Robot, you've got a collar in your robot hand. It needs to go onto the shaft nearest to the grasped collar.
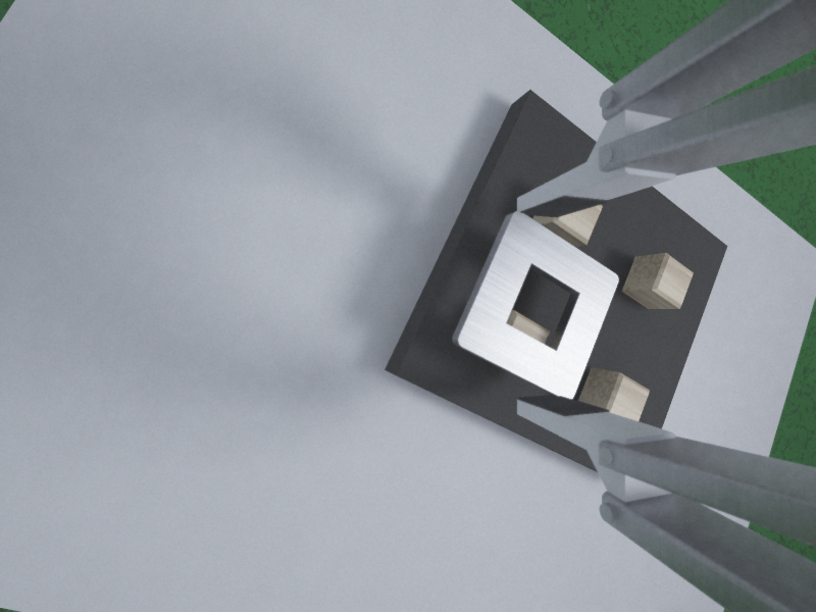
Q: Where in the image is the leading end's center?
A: (535, 307)
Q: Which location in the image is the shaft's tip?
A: (525, 343)
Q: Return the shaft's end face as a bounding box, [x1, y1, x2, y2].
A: [500, 315, 548, 370]
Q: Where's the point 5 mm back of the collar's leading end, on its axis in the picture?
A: (543, 307)
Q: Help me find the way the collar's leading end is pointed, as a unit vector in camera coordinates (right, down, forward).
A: [-0.33, 0.00, 0.95]
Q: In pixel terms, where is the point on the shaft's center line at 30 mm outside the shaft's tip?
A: (581, 350)
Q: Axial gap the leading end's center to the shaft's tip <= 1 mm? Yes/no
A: yes
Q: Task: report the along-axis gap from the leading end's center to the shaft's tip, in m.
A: 0.000 m
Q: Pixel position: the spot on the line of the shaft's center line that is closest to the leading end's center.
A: (525, 343)
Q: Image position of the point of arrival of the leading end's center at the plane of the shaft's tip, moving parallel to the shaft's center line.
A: (534, 307)
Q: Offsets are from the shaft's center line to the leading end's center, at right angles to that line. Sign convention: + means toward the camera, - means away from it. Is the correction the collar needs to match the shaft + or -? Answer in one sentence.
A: The correction is +.
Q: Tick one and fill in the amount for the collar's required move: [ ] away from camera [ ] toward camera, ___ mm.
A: Toward camera, 4 mm
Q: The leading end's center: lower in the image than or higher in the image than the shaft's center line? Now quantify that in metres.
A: higher, 0.014 m
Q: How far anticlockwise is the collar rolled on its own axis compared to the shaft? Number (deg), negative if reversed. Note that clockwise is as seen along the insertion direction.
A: 1
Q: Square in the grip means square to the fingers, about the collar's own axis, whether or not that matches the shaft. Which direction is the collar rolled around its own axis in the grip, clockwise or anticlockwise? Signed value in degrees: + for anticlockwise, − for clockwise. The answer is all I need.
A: -26
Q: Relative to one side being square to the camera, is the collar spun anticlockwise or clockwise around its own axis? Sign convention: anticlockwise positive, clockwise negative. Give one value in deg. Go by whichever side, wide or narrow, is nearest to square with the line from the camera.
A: -26
